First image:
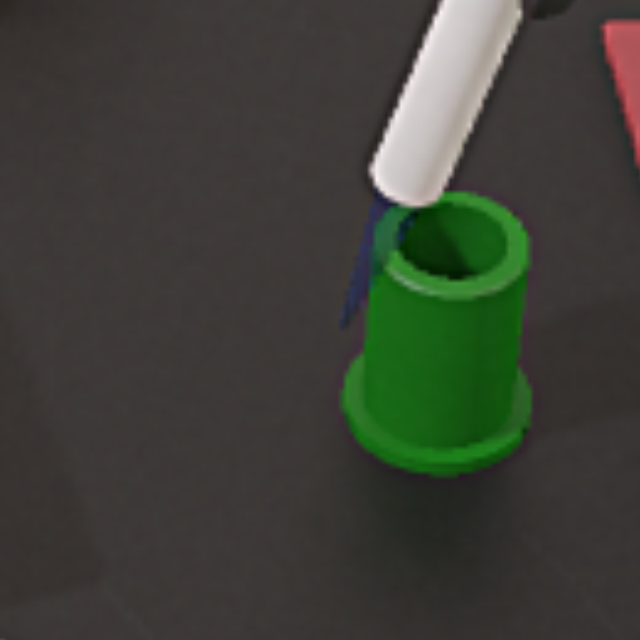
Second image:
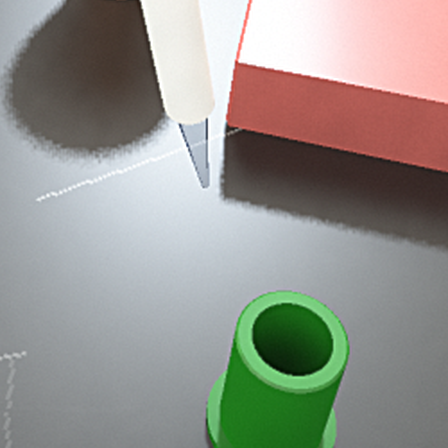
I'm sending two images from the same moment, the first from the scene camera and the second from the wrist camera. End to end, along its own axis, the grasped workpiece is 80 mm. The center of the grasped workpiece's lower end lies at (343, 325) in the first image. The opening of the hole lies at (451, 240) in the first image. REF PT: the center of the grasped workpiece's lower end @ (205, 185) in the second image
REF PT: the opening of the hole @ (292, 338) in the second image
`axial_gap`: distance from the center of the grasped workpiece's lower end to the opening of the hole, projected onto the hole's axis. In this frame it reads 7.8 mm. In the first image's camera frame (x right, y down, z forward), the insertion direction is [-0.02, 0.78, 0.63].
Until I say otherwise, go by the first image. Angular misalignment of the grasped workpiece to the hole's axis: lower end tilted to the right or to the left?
left
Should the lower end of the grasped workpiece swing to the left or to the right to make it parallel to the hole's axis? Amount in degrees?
13° right
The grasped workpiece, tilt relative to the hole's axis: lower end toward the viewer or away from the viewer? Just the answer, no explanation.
away
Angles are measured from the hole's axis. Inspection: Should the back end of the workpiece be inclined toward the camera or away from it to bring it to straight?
The back end should be inclined 5° away from the camera.
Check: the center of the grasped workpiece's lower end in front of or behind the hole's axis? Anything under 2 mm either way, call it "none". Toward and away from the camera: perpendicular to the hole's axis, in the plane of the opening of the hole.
in front
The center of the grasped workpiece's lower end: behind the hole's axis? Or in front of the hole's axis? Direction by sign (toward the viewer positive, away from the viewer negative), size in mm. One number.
22.4
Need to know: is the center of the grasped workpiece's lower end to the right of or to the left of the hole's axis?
left
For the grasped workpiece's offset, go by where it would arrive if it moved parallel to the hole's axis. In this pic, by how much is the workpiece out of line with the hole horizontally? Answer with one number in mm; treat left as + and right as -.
+10.4 mm
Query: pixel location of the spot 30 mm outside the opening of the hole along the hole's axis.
(471, 24)
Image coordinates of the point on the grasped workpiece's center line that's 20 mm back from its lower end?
(399, 197)
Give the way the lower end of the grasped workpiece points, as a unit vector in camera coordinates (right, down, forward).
[-0.23, 0.69, 0.69]
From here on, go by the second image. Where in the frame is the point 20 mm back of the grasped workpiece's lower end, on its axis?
(191, 114)
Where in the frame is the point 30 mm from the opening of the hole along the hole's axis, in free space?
(326, 212)
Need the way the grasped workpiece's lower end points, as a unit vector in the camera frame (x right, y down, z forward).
[0.17, 0.65, 0.74]
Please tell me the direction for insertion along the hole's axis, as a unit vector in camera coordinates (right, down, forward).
[-0.03, 0.76, 0.65]
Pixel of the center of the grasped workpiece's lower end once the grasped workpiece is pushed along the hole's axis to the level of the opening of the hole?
(200, 216)
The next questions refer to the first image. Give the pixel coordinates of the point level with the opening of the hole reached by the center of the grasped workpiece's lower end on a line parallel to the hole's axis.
(339, 380)
